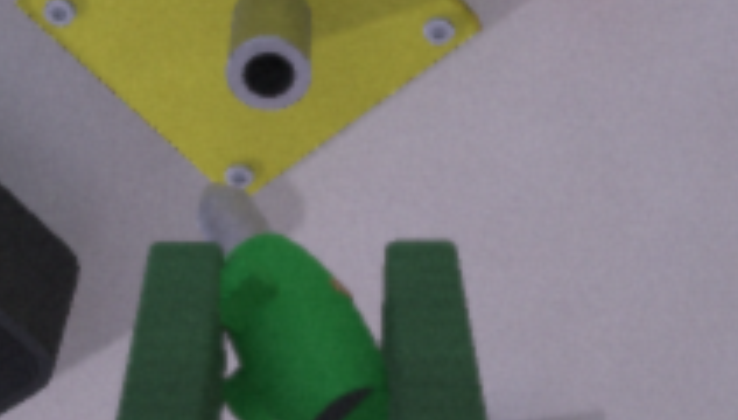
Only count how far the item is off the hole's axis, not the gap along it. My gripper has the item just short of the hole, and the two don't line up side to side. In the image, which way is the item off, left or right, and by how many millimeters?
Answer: Left, 6.3 mm
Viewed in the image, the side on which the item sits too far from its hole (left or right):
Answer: Left
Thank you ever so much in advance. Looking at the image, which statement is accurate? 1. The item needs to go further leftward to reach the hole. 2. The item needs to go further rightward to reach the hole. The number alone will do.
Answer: 2
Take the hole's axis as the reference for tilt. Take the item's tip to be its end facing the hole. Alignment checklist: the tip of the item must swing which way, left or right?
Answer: right
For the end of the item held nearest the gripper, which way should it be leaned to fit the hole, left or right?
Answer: left
